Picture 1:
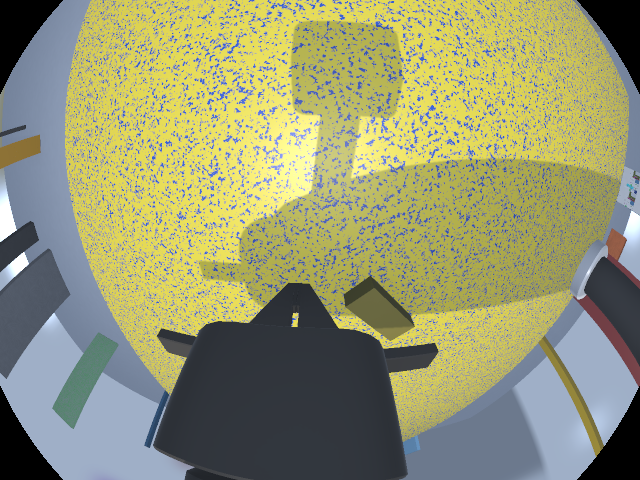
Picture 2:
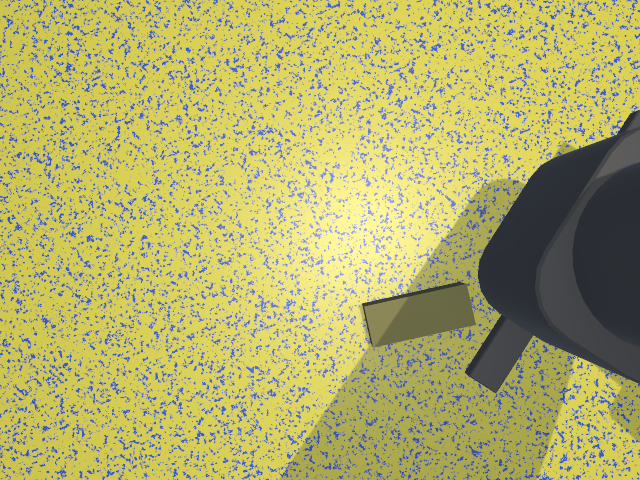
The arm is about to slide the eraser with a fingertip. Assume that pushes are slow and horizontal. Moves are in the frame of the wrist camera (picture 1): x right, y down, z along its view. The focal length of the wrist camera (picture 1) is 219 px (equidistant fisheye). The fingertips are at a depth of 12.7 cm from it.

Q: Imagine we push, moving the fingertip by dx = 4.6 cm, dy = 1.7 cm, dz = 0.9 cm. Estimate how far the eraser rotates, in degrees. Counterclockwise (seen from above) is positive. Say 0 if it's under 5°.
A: 0
